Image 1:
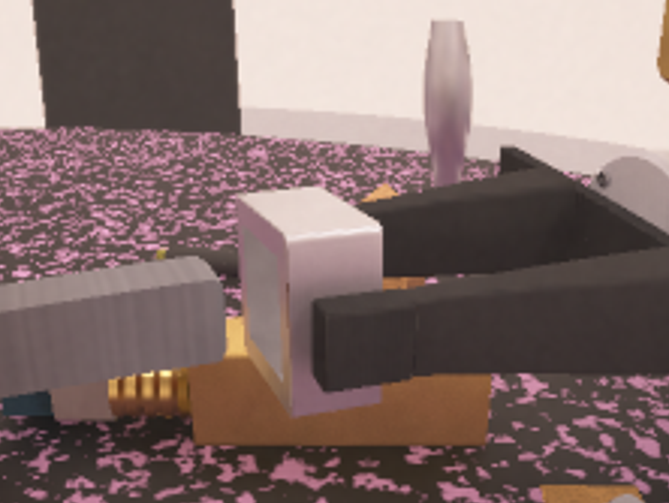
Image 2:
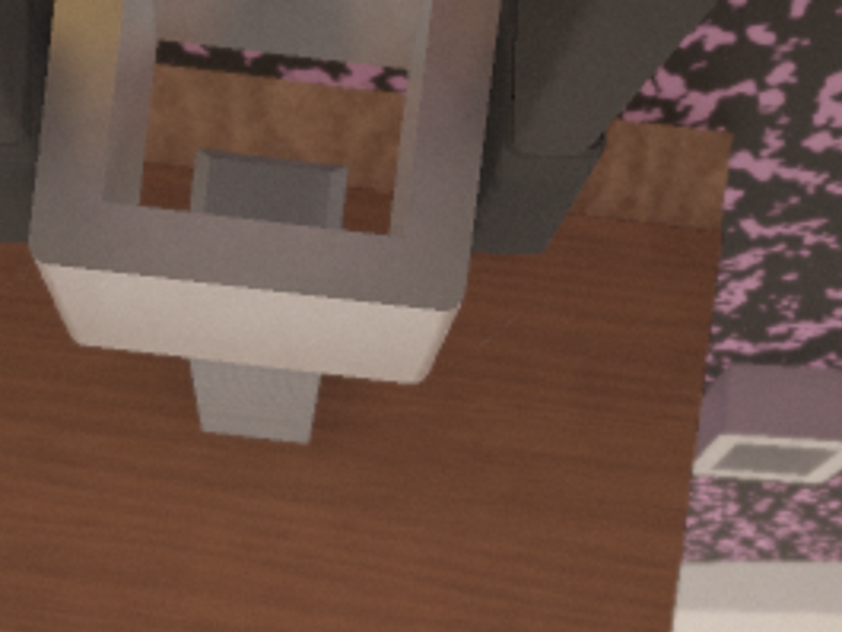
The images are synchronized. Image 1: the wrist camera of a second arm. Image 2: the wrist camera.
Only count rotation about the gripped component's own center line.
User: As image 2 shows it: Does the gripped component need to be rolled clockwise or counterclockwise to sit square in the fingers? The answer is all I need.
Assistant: counterclockwise
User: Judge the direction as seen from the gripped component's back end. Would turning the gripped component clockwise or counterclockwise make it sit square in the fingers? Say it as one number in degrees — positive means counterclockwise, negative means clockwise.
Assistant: 5
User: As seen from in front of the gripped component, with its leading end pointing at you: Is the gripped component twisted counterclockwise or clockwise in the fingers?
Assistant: counterclockwise
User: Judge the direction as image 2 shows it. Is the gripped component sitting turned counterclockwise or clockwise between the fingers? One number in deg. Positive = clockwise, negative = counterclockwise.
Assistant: 5
